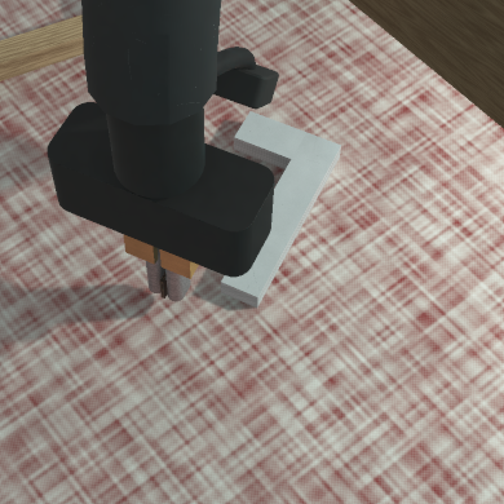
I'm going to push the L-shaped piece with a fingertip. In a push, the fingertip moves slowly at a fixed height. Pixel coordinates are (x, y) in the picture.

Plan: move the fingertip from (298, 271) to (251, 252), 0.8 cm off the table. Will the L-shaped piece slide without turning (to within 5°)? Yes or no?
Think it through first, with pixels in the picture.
In the picture, it goes mostly left.
The center of mass is at (279, 197).
The push's line passes below the center of mass.
Pushing left, below the center of mass, turns it clockwise.
Answer: No
